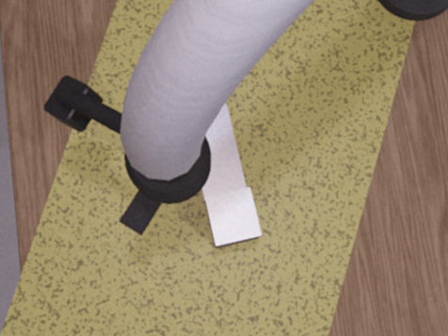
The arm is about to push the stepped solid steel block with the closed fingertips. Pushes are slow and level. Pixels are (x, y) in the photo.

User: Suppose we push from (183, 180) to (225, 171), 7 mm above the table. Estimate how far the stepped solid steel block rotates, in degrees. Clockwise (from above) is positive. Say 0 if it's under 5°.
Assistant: 31
